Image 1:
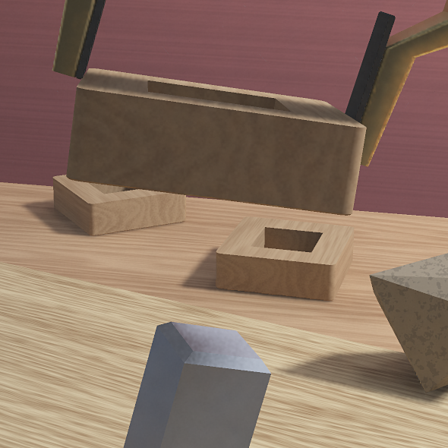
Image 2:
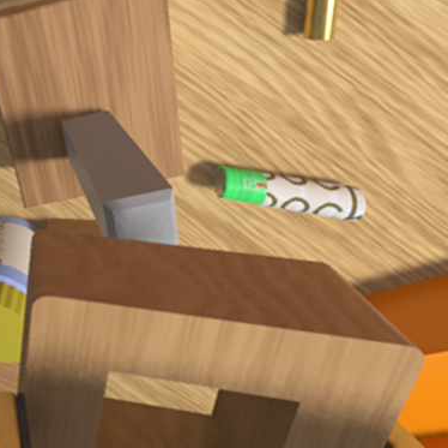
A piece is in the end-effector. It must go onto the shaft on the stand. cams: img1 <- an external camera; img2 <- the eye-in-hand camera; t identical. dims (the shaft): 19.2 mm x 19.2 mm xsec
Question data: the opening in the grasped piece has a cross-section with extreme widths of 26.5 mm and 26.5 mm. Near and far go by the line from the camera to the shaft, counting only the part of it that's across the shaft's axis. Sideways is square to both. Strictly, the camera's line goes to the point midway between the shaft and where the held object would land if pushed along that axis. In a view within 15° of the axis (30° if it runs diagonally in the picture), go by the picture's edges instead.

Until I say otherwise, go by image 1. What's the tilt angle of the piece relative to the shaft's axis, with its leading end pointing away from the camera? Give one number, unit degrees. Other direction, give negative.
-2.0
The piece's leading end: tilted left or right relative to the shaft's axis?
Right
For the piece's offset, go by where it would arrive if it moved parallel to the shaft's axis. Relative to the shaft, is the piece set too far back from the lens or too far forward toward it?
Too far forward toward the lens, 4 mm.
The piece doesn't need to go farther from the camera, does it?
Yes, it does.
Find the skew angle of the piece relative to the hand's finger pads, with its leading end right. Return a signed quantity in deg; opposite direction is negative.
9.1
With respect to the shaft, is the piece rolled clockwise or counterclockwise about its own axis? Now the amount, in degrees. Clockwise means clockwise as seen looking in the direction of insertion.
16.6° clockwise
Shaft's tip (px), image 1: (215, 340)
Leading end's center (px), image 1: (204, 175)
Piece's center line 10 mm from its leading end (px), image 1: (211, 125)
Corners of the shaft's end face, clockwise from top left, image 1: (170, 321), (236, 330), (261, 359), (193, 350)
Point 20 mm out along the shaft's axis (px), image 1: (241, 249)
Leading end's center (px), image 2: (153, 354)
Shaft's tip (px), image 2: (144, 228)
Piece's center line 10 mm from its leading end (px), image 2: (171, 408)
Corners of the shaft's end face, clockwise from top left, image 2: (113, 211), (169, 200), (175, 244), (120, 255)
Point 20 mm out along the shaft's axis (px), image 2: (180, 287)
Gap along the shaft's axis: 34 mm
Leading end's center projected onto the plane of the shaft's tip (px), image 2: (101, 235)
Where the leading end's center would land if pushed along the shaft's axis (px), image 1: (161, 332)
